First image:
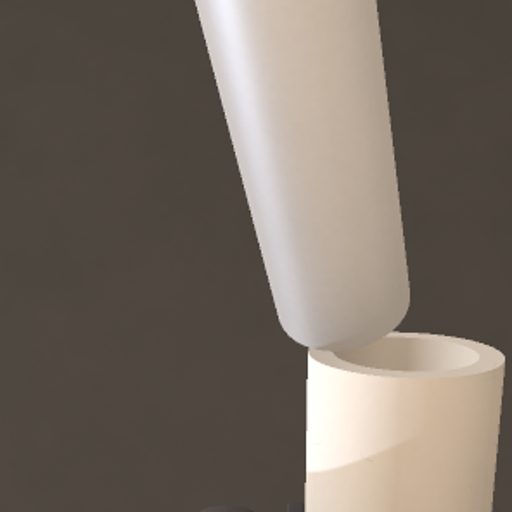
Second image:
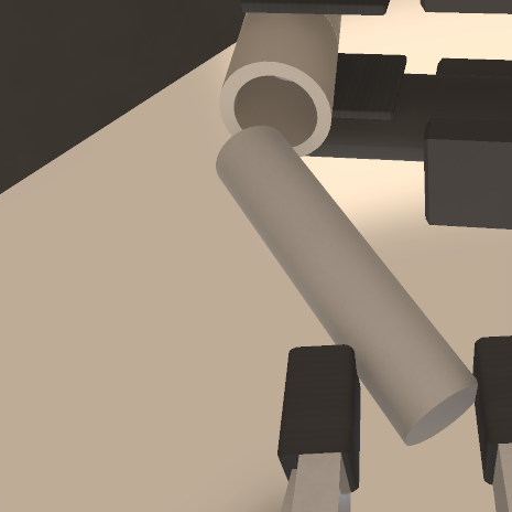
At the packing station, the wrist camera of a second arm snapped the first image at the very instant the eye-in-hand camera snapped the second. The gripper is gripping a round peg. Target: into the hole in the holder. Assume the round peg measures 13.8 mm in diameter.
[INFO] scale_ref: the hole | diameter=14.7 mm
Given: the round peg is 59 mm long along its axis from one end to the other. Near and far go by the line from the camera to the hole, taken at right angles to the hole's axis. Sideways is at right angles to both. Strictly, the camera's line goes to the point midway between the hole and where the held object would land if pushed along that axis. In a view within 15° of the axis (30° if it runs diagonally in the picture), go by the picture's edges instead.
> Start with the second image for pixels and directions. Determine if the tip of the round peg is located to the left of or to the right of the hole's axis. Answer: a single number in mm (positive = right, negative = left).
-2.5
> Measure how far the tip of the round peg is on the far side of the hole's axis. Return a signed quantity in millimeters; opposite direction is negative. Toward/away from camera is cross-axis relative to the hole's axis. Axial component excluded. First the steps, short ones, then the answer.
The second image: tip at (251, 157), hole at (276, 113)
The first image: tip at (343, 301), hole at (406, 353)
Let g be the gap along the axis, d the offset away from the second image's camera, and s the offset to the right in the second image
s ≈ -2.5 mm
In the second image it looks 8.6 mm out along the axis: 0.55 g + 0.84 d + 0.02 s = 8.6
In the first image it looks 5.0 mm out along the axis: 0.97 g + 0.06 d - 0.22 s = 5.0
Solving: g = 4.1 mm, d = 7.6 mm
Answer: 7.6
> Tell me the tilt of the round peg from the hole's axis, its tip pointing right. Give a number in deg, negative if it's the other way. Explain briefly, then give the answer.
Tip at (251, 157)
50 mm back along its center line: (407, 366)
If it were straight, that would be at (198, 389)
The difference has a component of 203.6 px right
At about 7.15 px/mm, that's 203.6 / 7.15 = 28.5 mm
Its rear end leans asin(28.5 / 50) = 35° that way, so its tip points left
Answer: -35
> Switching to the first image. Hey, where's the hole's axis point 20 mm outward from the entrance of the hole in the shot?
(417, 142)
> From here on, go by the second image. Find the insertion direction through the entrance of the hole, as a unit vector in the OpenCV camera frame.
[-0.03, -0.76, 0.65]
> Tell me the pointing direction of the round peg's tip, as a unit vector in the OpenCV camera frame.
[-0.57, -0.72, 0.40]
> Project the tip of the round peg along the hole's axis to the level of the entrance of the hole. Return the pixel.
(254, 144)
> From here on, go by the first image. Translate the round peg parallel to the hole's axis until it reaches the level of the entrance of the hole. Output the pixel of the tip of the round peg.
(342, 340)
